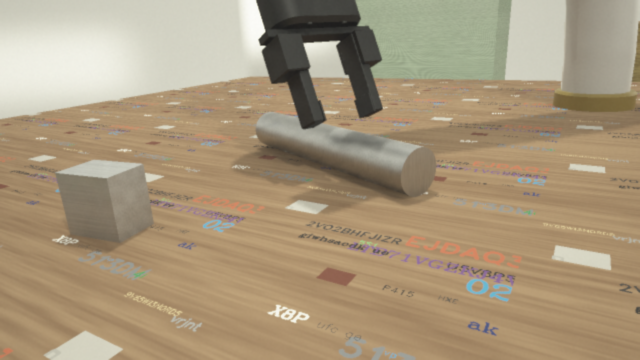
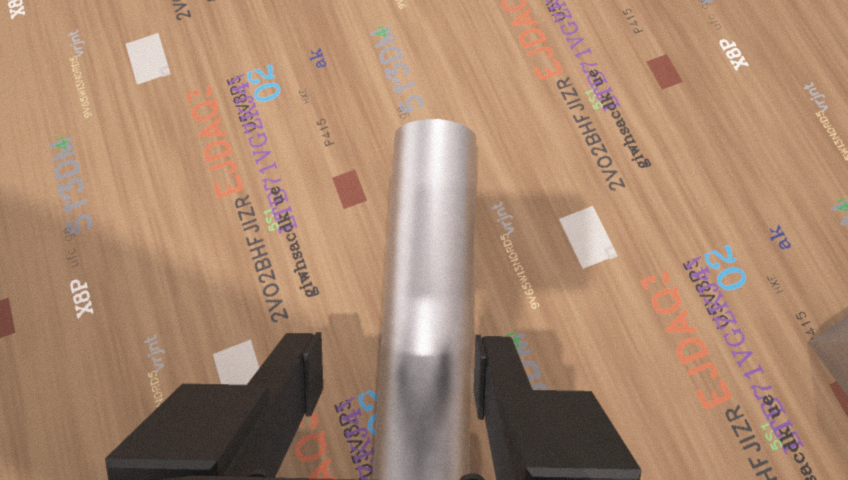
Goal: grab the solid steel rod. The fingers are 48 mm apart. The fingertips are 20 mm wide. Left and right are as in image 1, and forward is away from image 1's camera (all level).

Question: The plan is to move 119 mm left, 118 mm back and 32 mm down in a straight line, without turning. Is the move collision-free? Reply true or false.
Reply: false
